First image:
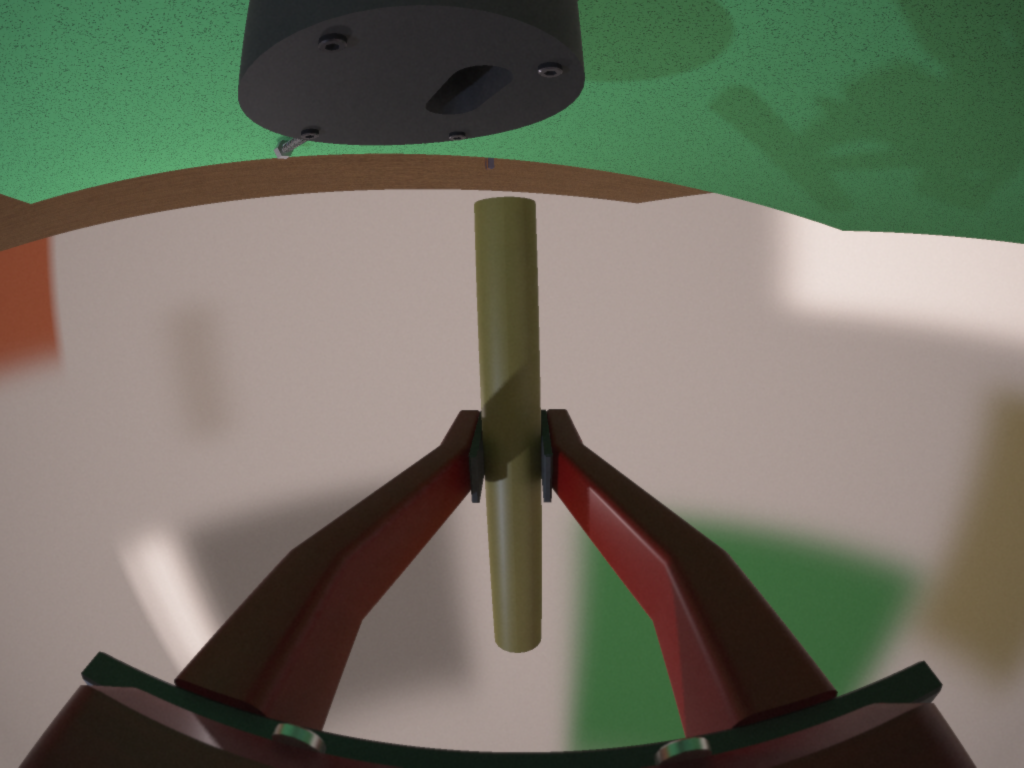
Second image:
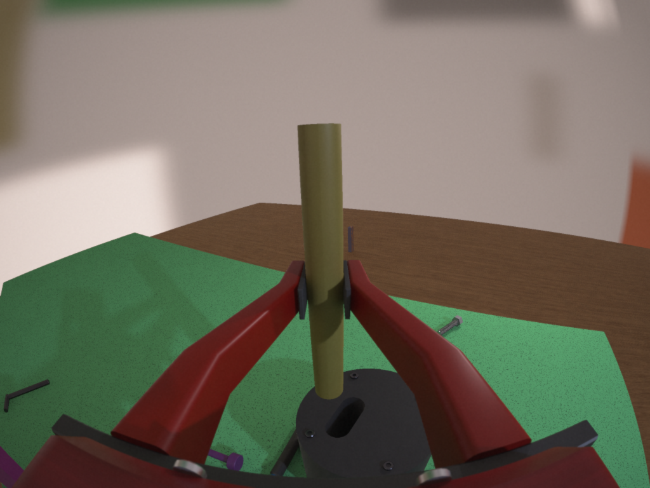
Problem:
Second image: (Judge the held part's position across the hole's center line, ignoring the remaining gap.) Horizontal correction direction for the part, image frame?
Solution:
right
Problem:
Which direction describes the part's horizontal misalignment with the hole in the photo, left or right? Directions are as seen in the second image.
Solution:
Left
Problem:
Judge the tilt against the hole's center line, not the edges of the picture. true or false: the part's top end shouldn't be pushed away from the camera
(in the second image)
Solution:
false
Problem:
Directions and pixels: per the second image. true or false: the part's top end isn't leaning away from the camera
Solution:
true
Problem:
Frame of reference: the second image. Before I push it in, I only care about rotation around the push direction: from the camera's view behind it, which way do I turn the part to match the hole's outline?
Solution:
Clockwise
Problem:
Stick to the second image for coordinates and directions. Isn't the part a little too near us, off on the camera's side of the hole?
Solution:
No
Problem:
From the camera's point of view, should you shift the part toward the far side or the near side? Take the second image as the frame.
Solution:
The near side
